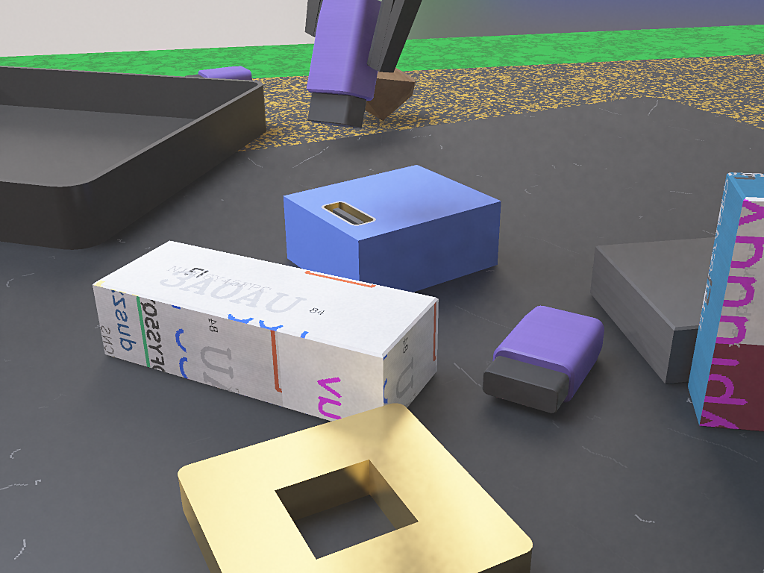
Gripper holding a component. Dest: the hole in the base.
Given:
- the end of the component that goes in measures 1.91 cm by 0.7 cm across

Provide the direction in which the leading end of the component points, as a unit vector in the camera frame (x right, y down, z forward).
[-0.18, 0.98, 0.13]
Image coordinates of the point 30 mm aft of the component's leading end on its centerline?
[352, 19]
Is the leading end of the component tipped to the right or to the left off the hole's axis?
Left
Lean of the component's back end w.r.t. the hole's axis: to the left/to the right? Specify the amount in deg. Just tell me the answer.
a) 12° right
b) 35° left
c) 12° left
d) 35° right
a
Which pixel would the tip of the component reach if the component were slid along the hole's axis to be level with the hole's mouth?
[337, 219]
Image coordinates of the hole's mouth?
[348, 213]
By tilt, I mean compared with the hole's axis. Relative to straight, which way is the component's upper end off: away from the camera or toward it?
Its upper end is off away from the camera.
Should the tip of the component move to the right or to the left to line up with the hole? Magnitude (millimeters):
Right, 3 mm
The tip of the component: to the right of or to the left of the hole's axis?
Left
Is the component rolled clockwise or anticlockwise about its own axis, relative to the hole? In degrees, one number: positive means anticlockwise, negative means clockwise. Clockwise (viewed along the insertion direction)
5
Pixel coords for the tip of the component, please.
[333, 124]
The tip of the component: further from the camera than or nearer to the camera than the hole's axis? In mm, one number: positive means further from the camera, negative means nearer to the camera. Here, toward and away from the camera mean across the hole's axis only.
-5
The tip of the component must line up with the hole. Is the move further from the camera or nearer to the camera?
Further
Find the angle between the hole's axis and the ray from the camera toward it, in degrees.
68°
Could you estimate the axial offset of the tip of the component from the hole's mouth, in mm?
30 mm
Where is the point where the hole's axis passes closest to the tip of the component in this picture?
[345, 119]
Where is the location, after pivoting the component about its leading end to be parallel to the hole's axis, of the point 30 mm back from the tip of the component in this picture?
[330, 17]
